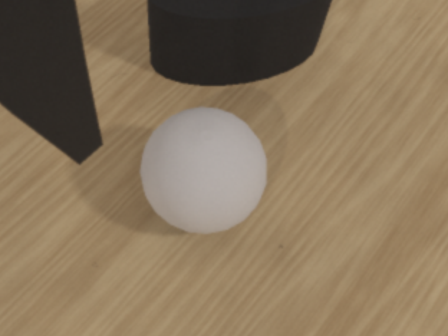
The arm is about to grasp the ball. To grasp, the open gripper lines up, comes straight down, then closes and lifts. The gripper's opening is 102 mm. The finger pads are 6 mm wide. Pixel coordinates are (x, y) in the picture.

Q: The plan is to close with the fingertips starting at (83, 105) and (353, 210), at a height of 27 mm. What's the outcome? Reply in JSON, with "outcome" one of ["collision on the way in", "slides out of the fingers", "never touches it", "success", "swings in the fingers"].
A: {"outcome": "success"}
